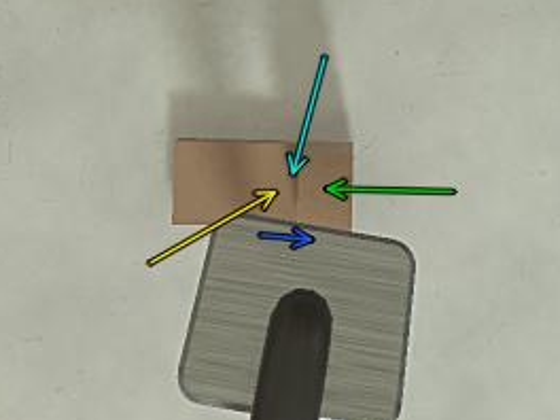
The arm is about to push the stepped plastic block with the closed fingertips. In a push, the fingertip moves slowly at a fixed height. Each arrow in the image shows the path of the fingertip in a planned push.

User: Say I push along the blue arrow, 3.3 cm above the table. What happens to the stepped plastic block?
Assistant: It slides, and turns counterclockwise by about 10° (seen from above).
